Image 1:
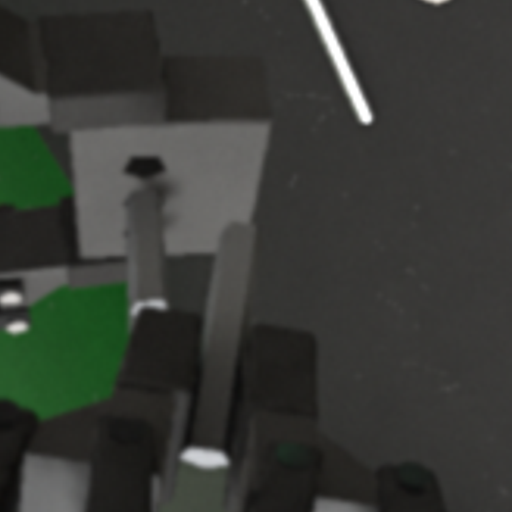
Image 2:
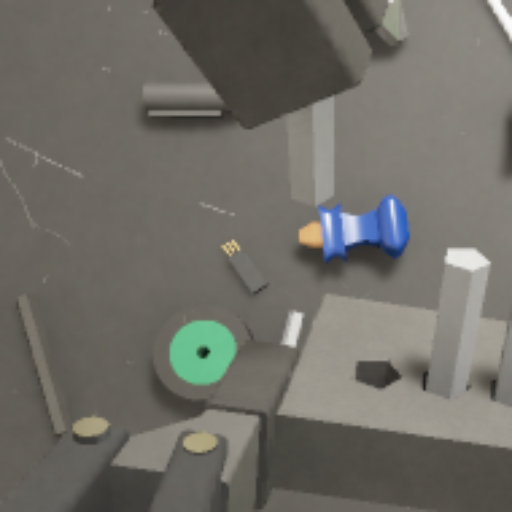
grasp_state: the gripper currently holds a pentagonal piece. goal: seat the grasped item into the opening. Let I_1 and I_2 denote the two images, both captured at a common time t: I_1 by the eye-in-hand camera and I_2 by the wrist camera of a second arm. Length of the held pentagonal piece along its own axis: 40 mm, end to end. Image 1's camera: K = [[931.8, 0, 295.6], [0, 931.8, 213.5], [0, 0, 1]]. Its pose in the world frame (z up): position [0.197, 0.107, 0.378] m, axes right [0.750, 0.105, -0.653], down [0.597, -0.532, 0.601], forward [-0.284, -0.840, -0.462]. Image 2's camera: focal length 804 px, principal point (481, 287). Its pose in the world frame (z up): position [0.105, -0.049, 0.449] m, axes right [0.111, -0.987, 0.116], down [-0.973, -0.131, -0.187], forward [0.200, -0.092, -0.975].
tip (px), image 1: (241, 232)
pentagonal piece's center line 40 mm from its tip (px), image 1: (205, 455)
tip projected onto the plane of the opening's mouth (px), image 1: (228, 117)
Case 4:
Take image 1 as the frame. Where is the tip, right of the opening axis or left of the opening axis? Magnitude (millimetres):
right, 17 mm
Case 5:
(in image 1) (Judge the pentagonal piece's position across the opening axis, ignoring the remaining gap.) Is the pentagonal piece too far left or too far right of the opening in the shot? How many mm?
Right, 17 mm
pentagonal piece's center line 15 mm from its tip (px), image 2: (309, 118)
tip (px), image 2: (312, 192)
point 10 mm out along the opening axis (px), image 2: (382, 325)
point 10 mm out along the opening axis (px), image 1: (147, 210)
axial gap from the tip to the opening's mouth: 25 mm
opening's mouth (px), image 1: (145, 168)
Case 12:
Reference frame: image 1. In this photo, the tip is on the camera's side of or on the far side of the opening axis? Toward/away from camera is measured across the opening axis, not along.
camera's side
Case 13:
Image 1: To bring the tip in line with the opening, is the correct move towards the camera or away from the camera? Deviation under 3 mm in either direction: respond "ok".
away
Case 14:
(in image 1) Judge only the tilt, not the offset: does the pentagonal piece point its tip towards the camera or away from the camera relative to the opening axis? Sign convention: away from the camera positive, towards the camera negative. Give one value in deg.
3
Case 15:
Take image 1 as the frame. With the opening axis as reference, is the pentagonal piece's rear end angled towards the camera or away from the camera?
towards
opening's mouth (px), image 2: (376, 372)
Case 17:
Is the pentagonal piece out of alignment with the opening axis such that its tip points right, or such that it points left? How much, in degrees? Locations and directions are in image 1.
right, 14°
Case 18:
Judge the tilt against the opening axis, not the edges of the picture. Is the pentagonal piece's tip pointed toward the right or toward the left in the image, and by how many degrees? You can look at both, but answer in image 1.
Toward the right, 14°
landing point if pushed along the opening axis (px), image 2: (304, 313)
